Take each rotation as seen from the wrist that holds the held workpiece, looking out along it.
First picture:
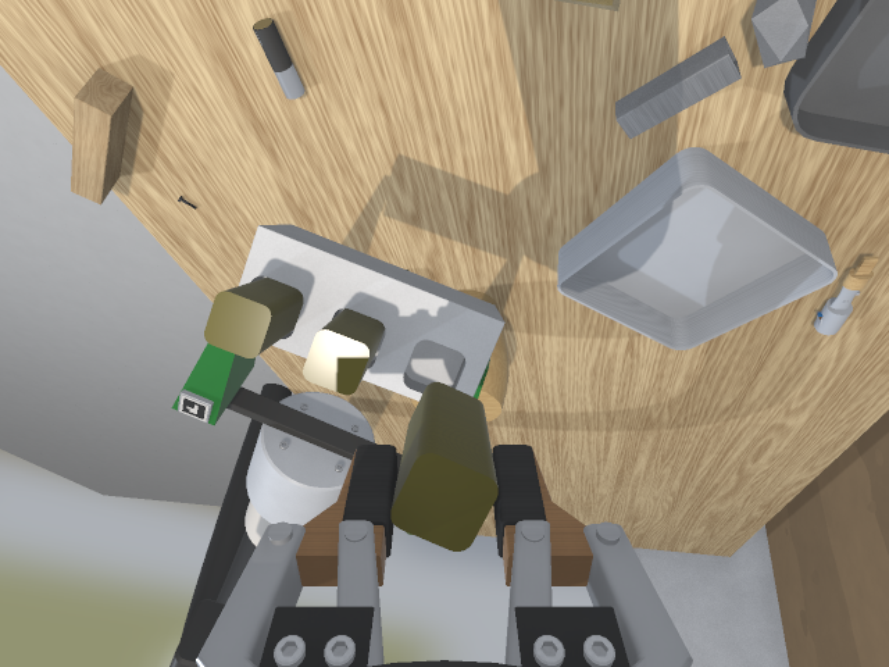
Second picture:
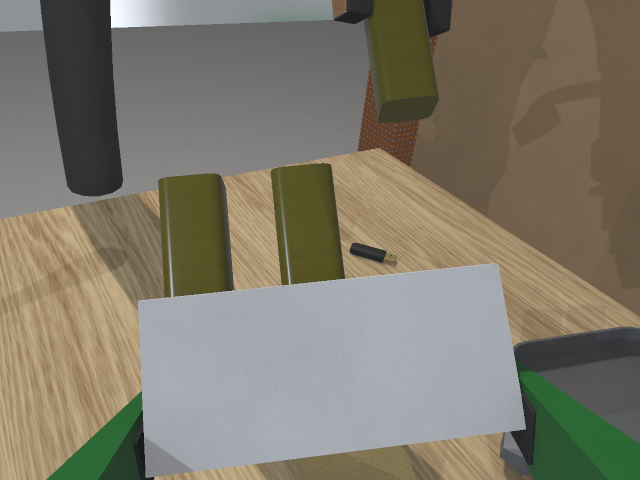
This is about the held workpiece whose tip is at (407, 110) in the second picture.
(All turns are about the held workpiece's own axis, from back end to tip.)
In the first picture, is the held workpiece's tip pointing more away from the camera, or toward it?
away
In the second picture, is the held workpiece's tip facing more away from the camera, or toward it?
toward
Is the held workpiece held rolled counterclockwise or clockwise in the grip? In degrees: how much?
25 degrees clockwise
